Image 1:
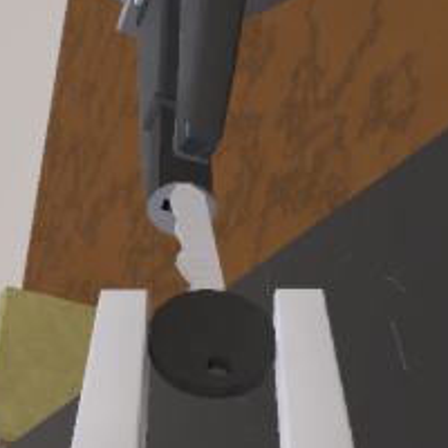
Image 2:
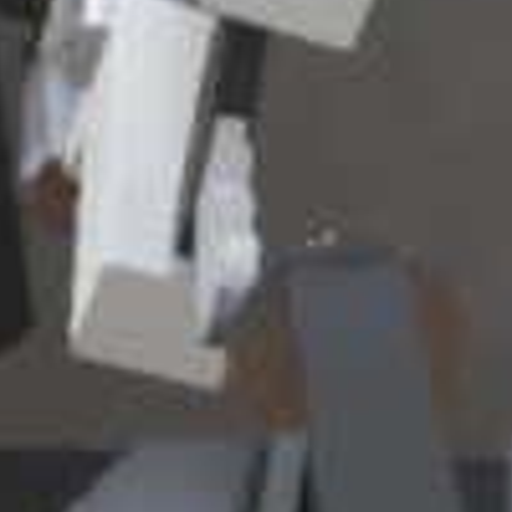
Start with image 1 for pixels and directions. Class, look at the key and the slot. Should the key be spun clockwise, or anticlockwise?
clockwise

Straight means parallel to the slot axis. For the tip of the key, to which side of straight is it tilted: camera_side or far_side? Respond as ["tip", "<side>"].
["tip", "camera_side"]

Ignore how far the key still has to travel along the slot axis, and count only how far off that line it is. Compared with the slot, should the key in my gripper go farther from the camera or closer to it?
It should go farther from the camera.

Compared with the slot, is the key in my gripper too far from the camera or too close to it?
It's too close to the camera.

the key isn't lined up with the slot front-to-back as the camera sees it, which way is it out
forward, toward the camera

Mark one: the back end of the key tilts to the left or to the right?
right

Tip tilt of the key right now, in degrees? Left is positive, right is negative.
+6°

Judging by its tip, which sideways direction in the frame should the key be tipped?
Right

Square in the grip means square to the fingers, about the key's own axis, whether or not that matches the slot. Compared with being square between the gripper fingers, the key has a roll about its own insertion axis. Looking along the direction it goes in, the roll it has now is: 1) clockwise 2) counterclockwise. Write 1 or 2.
1

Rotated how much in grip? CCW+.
-7°

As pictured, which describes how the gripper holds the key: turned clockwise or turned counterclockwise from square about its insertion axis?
It's held turned clockwise from square.
